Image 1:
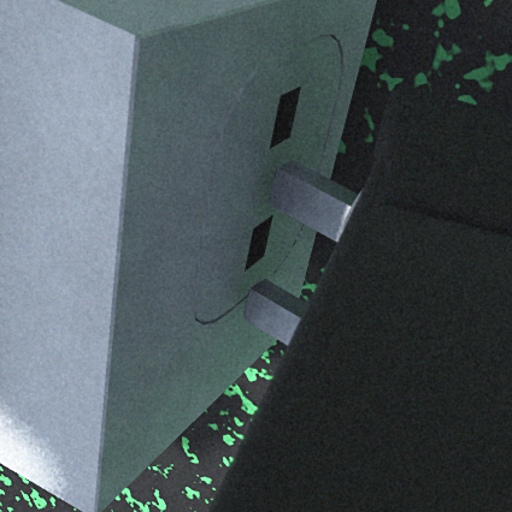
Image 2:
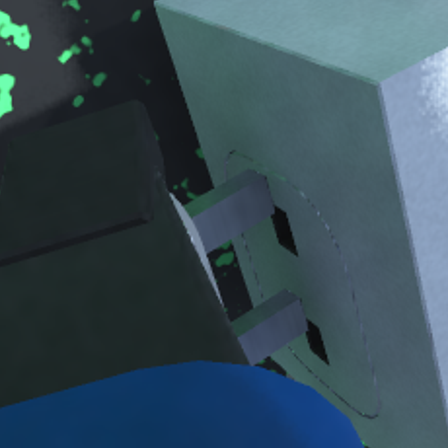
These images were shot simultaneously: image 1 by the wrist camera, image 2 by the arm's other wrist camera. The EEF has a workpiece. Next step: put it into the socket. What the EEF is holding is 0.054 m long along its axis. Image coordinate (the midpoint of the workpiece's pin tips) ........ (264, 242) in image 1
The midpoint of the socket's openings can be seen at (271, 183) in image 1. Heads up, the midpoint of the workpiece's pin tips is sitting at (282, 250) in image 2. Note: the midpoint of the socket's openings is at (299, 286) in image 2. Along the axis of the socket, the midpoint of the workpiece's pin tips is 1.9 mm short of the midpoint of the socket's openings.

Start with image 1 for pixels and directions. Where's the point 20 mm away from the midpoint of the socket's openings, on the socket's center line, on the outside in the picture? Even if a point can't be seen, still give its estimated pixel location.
(388, 239)
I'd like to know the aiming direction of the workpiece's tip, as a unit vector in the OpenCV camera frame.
[-0.85, -0.47, 0.24]
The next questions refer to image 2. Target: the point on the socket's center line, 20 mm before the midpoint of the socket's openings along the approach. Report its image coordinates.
(190, 347)
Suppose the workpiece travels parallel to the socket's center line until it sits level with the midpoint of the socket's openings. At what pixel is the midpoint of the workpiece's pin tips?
(292, 245)
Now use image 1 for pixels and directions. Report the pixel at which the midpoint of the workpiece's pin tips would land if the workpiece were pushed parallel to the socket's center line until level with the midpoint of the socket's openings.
(254, 236)
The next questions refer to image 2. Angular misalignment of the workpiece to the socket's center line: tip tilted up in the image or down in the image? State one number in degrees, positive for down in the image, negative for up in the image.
-3
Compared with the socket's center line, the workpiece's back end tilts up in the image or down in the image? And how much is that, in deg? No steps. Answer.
3° down
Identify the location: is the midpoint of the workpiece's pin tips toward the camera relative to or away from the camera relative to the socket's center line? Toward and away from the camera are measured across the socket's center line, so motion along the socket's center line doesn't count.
toward
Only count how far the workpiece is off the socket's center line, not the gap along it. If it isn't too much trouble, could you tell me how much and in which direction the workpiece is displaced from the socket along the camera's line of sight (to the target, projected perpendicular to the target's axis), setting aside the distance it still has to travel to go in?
6.8 mm toward the camera
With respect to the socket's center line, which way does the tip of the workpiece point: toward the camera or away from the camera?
away
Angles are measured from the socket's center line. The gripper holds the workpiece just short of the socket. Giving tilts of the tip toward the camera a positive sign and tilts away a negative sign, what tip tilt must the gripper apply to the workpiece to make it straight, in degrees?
+4°
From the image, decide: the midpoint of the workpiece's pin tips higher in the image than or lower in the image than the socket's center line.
higher
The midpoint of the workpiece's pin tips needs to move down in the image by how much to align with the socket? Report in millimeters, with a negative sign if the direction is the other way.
6.0
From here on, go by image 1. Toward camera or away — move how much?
3.2 mm toward the camera.
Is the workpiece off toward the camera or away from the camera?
away from the camera
